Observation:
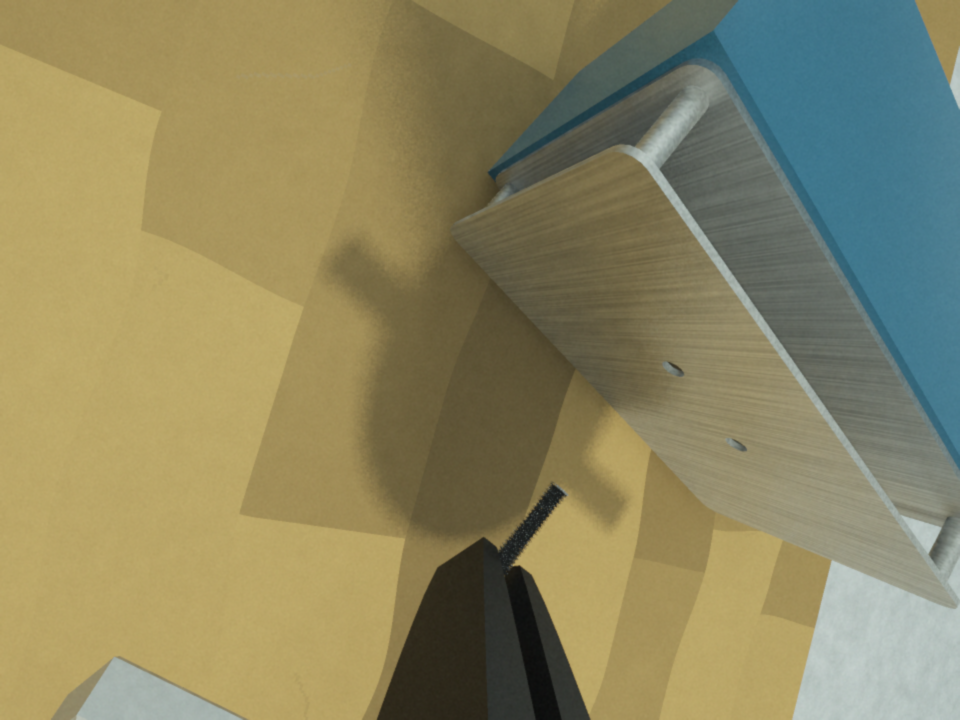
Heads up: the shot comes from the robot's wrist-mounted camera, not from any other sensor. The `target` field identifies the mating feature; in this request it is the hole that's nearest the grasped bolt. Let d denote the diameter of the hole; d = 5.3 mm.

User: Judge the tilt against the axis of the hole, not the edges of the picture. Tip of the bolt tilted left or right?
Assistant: Right
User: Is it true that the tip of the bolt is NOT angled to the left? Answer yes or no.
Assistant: yes
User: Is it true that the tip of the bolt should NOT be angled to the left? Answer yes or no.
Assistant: no
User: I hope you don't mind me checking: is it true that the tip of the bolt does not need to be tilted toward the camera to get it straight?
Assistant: Yes
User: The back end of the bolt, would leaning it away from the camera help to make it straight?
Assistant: No
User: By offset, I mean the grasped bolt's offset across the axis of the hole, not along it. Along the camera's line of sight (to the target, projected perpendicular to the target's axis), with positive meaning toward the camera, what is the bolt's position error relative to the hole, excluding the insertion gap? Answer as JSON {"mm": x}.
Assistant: {"mm": -5.2}
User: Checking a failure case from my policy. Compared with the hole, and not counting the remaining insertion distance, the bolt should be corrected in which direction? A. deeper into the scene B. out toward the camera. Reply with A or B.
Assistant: B
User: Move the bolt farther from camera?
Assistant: No
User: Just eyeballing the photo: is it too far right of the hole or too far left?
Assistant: It's too far left.
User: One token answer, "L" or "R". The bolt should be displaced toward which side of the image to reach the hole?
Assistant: R
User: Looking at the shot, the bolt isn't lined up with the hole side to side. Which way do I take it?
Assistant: Right
